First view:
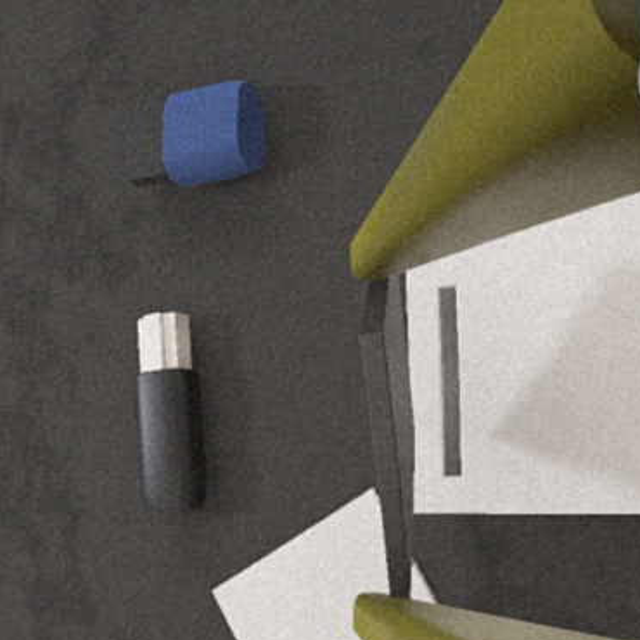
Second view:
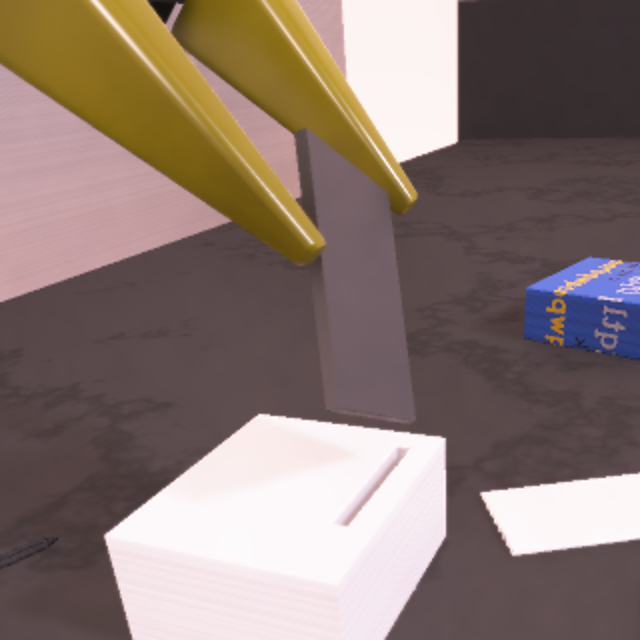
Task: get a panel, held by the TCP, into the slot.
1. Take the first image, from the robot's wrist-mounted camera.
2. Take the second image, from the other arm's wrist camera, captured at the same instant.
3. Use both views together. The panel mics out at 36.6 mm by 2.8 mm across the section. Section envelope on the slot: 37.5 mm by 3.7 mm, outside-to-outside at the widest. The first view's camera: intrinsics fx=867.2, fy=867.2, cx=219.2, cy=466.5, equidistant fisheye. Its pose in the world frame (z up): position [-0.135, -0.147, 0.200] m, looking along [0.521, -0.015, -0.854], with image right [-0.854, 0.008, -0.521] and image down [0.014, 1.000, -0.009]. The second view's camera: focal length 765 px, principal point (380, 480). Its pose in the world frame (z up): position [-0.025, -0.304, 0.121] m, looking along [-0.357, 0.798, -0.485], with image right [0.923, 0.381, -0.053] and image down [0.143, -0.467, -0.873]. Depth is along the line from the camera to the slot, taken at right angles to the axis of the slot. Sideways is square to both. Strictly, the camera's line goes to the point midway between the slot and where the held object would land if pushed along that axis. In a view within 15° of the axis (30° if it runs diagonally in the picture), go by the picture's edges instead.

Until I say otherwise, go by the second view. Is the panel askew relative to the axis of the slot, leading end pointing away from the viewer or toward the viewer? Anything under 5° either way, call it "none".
toward

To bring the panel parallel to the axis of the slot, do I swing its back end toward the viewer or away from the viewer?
toward

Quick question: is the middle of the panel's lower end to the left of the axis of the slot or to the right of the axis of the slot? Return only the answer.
right

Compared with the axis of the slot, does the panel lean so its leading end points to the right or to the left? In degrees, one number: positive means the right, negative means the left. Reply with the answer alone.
3.2

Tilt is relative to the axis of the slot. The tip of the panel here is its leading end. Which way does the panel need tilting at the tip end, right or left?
Left

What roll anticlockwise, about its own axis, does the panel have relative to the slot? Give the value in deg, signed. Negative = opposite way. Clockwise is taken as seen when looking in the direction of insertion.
-0.5

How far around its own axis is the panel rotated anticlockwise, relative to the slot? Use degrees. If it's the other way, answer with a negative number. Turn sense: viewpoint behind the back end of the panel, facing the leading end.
-0.5

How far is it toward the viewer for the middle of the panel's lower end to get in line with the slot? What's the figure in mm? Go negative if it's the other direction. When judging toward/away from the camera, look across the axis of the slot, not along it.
-6.9
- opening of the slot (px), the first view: (450, 380)
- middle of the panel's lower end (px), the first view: (397, 338)
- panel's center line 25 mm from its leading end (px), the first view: (394, 390)
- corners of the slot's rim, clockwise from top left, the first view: (437, 287), (455, 285), (461, 476), (443, 476)
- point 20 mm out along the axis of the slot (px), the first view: (418, 368)
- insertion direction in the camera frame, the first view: [0.52, 0.01, 0.85]
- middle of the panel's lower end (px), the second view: (375, 416)
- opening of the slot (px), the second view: (374, 481)
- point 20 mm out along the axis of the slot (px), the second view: (368, 400)
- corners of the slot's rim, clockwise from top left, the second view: (396, 445), (410, 447), (347, 525), (331, 522)
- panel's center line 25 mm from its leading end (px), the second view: (361, 298)
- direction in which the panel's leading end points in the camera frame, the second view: [0.12, 0.99, -0.05]
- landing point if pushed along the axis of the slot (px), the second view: (380, 496)
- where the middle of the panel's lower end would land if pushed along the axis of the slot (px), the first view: (430, 352)

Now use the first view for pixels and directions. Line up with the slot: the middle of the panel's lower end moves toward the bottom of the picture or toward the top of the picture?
down

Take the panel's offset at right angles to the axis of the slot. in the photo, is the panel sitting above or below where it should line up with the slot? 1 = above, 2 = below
1
